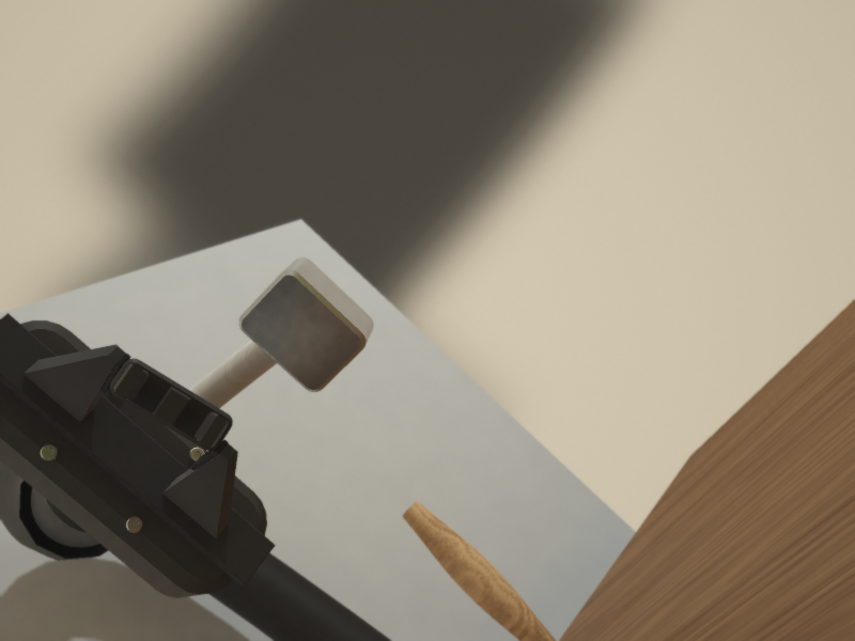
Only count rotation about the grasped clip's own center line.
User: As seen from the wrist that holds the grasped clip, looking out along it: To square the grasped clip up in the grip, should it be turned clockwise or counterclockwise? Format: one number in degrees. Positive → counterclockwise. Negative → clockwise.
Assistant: 10
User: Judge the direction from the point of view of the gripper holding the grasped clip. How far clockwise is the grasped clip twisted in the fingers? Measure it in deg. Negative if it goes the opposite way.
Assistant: 10
